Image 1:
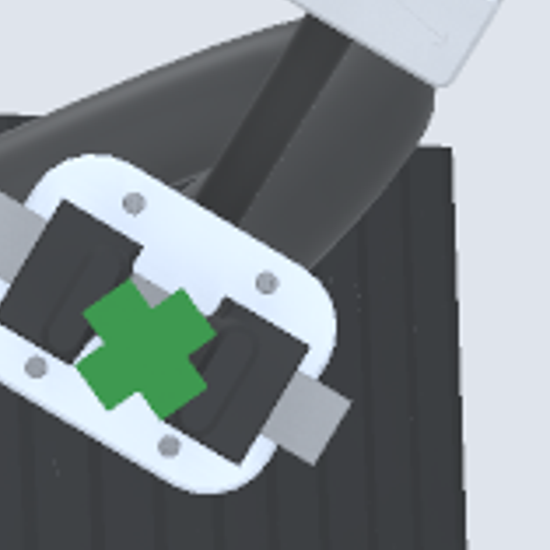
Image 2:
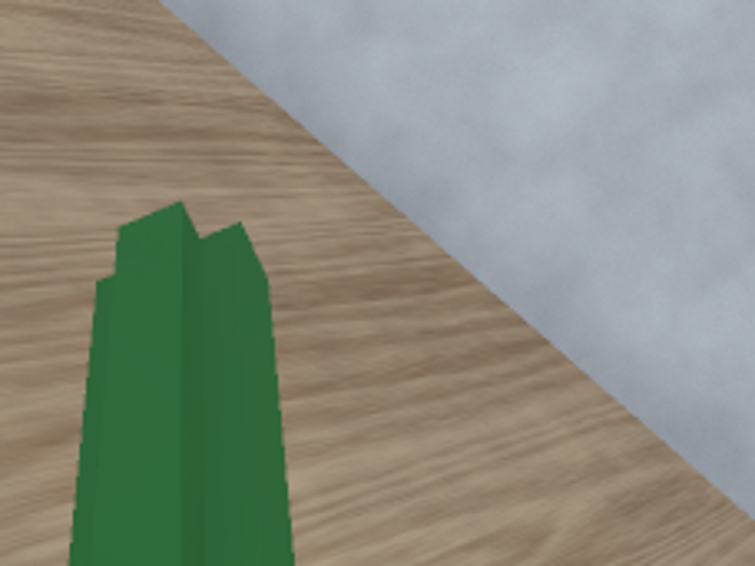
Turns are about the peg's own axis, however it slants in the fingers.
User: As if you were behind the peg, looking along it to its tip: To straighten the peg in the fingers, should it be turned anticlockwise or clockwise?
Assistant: Clockwise
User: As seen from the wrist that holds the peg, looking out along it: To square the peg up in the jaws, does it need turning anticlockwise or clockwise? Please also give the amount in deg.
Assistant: Clockwise, 23.5°
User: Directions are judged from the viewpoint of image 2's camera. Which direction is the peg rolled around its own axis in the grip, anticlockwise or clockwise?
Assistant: Anticlockwise
